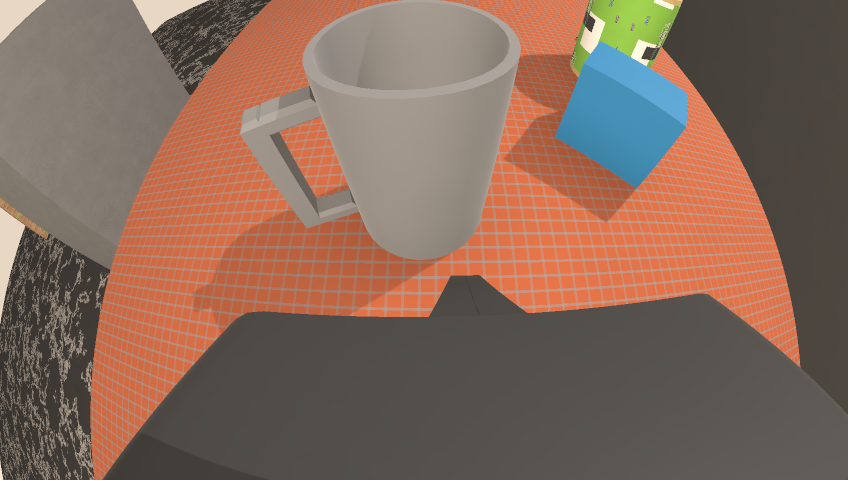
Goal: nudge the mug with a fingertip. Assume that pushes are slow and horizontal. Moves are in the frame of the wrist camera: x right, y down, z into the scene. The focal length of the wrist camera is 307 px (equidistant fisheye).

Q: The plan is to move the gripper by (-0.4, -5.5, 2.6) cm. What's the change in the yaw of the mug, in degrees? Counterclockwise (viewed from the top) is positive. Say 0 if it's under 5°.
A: 35
